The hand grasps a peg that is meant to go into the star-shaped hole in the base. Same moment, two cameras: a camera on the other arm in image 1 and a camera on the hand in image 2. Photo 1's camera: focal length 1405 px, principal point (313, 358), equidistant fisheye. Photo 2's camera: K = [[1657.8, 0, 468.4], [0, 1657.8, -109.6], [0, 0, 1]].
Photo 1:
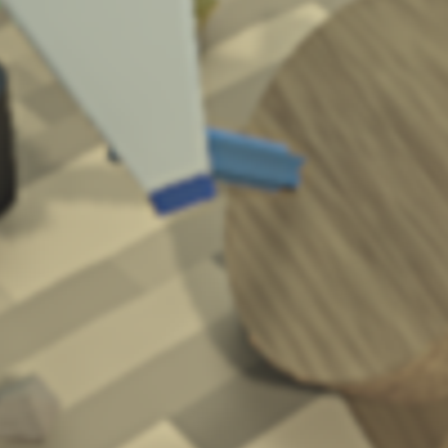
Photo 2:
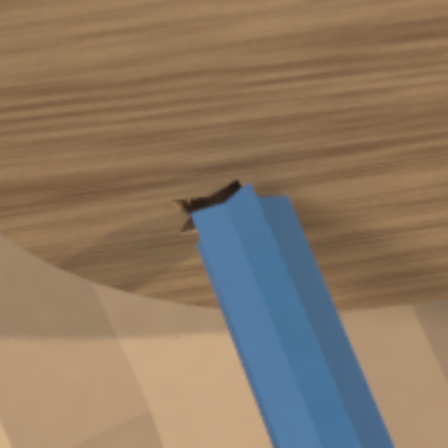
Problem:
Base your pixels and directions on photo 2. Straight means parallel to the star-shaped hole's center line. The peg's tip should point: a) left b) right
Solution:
b
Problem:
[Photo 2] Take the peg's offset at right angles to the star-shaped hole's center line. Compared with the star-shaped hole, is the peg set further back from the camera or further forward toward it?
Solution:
Further forward
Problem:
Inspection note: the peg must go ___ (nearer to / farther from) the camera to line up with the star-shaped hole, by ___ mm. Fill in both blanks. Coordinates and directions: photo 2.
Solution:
Farther from, 2.2 mm
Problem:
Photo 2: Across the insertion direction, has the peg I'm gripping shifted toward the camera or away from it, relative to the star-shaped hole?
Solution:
It has shifted toward the camera.
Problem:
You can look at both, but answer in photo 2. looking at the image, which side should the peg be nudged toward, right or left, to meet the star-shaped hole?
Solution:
left
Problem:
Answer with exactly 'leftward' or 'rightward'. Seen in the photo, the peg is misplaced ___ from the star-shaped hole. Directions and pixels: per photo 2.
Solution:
rightward
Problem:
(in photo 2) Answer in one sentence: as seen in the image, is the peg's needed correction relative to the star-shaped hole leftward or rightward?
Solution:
Its needed correction is leftward.
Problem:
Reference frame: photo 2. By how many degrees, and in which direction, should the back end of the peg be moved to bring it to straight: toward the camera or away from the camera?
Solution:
1.8°, away from the camera
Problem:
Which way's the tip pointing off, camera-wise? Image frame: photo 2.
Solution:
Away from the camera.
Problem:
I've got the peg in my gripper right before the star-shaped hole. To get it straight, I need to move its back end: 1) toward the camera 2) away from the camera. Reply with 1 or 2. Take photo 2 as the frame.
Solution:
2
